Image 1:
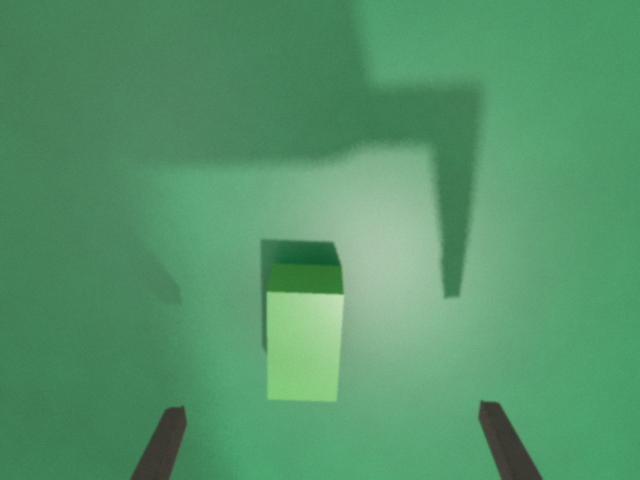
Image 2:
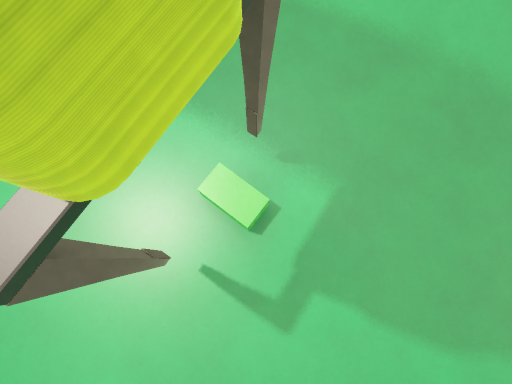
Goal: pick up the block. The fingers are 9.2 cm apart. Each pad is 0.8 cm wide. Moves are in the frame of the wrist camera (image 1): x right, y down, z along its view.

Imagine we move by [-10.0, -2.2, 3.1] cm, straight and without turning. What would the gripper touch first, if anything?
The block

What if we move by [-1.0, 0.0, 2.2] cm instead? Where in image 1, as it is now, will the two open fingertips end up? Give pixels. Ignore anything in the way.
[174, 393] and [432, 388]

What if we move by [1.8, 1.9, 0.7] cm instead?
[244, 463] and [525, 458]

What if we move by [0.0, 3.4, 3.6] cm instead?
[210, 469] and [449, 465]

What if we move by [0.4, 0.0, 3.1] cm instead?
[218, 386] and [464, 381]

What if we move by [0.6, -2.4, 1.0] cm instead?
[212, 333] and [487, 327]
